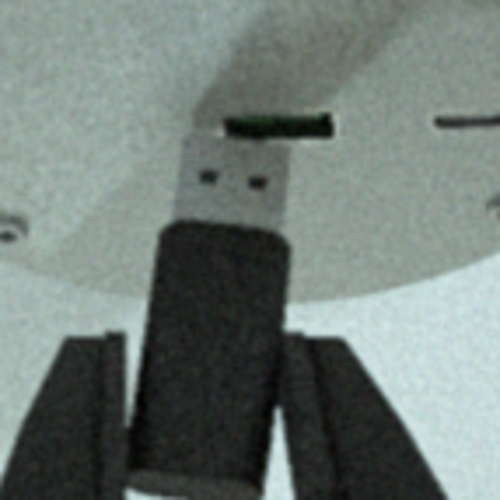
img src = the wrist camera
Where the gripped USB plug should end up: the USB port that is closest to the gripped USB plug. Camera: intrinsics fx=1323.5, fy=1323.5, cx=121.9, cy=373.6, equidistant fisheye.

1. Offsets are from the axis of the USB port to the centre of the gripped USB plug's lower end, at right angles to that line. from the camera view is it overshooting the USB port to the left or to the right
to the left
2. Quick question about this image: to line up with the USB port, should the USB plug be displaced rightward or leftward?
It should be displaced rightward.
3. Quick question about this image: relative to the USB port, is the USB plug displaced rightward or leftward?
It's displaced leftward.
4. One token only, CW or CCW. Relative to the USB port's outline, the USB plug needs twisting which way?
CCW
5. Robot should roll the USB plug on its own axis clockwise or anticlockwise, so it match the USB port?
anticlockwise
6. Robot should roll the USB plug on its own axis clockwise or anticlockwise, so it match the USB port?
anticlockwise
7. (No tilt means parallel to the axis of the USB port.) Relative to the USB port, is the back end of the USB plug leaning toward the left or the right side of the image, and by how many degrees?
Toward the left side, 5 degrees
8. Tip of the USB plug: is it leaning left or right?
Right.
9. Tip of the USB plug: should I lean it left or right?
Left.
